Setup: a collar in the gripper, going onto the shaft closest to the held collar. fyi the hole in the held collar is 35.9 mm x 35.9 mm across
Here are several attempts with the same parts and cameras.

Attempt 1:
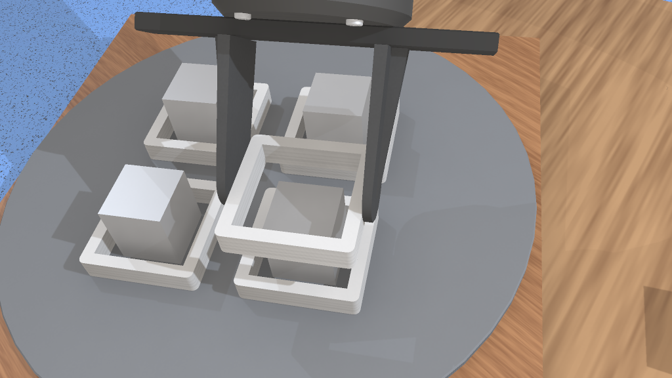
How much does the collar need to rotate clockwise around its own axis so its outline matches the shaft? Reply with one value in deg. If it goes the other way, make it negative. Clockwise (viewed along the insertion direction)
0

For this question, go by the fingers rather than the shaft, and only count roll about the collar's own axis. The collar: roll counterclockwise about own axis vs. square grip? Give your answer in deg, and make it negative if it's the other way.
0

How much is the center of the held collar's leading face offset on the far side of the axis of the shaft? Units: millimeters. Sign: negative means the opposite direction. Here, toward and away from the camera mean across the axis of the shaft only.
0.0

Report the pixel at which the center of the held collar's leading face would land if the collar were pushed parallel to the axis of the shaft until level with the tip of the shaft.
(303, 210)

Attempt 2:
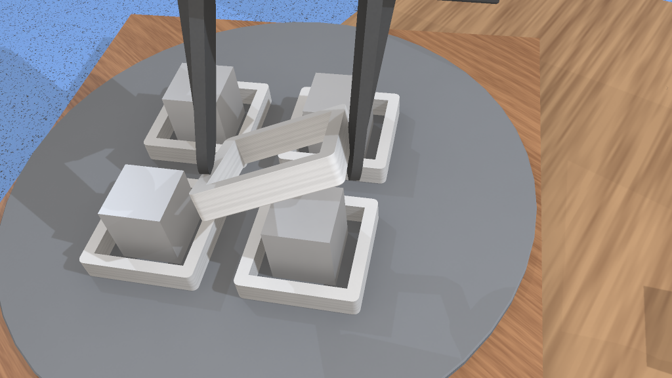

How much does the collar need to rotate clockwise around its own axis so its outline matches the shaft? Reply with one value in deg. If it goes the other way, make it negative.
11

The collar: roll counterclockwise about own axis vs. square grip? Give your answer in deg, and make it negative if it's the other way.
-9

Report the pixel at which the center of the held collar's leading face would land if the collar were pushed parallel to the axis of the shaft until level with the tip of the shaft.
(291, 211)

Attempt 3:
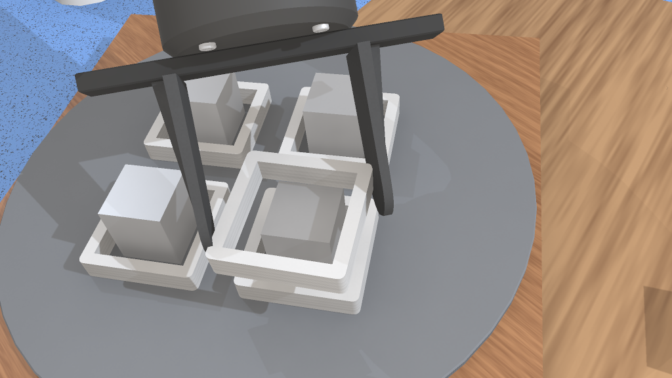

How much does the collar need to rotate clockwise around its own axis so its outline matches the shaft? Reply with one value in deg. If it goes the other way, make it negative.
-2

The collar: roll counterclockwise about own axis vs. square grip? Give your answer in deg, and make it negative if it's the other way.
-26

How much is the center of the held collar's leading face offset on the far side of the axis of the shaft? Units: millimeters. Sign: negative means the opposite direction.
-6.9

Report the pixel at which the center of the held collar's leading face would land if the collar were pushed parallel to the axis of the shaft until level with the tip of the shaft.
(297, 228)

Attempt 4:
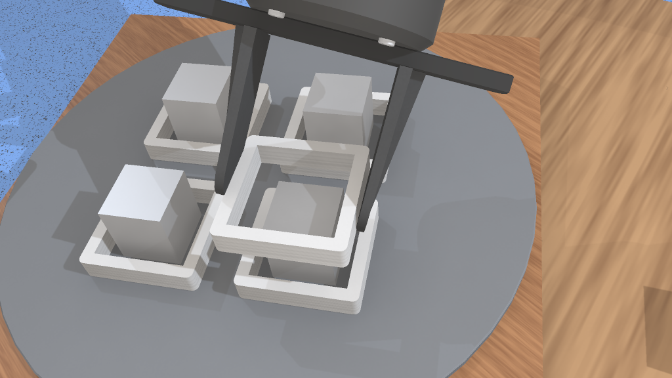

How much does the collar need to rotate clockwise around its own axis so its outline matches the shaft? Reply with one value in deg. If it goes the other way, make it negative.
0

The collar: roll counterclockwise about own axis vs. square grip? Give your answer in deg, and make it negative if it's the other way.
1

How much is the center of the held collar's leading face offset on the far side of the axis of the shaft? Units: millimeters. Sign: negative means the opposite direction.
2.5

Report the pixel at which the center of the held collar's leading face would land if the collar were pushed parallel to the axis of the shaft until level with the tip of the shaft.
(296, 206)

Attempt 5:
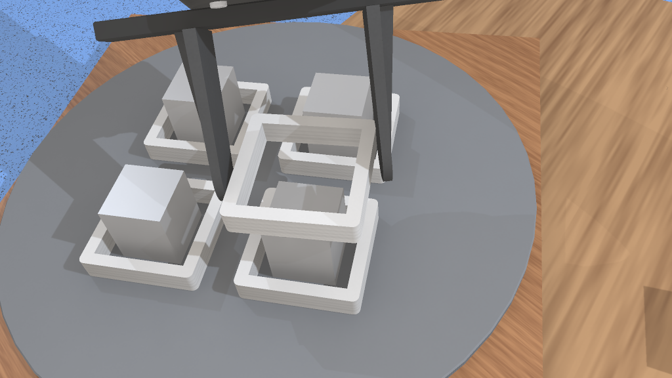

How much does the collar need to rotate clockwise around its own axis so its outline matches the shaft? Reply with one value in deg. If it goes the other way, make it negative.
2

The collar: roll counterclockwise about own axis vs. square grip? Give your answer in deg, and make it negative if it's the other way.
-14

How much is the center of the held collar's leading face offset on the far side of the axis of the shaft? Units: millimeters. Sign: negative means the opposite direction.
6.3

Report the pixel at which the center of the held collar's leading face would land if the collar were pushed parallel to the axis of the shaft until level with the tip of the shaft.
(307, 195)

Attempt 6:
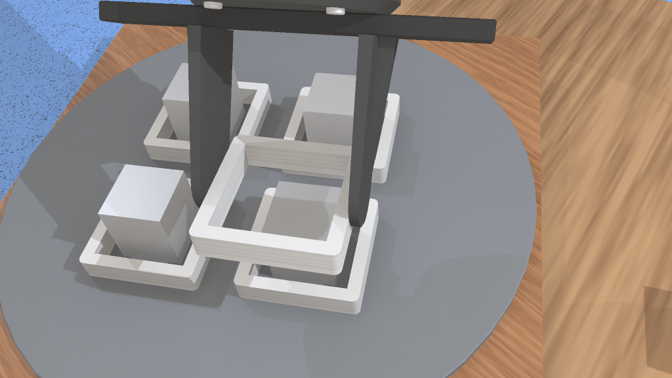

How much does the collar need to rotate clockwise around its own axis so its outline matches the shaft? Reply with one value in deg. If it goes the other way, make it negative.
0

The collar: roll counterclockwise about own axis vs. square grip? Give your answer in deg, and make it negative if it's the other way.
0

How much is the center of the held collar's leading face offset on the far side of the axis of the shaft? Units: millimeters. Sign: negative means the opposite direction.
-8.9

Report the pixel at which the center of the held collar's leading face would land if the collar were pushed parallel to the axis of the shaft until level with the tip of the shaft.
(291, 234)

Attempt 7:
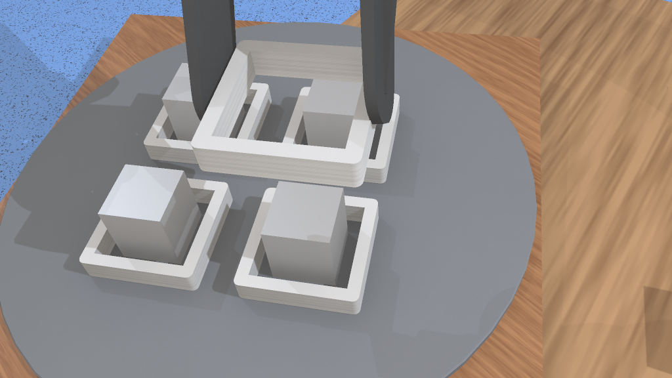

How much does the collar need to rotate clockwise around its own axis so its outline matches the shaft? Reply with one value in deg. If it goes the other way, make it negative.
0

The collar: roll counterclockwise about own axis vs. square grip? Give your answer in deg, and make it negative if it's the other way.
0

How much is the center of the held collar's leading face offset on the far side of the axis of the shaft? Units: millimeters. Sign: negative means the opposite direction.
-3.0

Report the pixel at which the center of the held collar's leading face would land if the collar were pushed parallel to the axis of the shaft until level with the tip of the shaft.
(314, 215)
